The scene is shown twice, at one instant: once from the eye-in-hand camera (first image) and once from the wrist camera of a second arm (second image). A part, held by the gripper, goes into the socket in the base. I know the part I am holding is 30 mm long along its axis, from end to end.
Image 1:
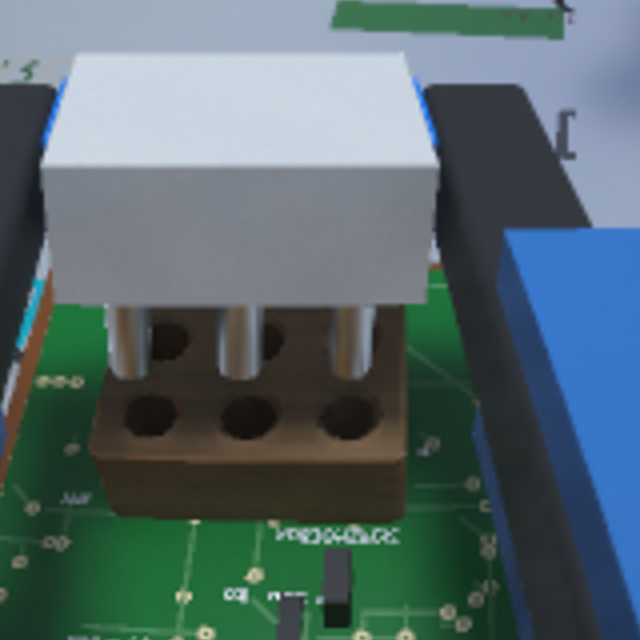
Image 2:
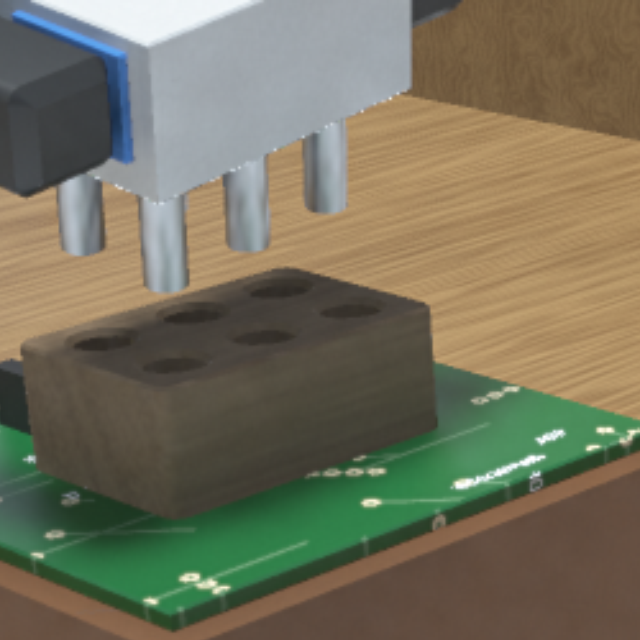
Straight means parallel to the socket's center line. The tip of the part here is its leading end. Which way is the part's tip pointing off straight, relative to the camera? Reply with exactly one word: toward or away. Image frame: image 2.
away
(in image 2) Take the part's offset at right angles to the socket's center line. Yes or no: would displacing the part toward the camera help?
Yes
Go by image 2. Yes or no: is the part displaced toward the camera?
No
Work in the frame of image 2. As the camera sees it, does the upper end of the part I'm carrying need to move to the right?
No
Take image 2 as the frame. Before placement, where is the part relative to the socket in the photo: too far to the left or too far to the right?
It's too far to the left.
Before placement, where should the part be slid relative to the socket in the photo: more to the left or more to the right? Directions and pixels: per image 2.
It should be slid more to the right.
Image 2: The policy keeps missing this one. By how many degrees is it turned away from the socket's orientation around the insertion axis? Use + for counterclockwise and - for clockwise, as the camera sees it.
6°
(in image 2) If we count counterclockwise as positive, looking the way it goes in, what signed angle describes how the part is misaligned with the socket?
6°
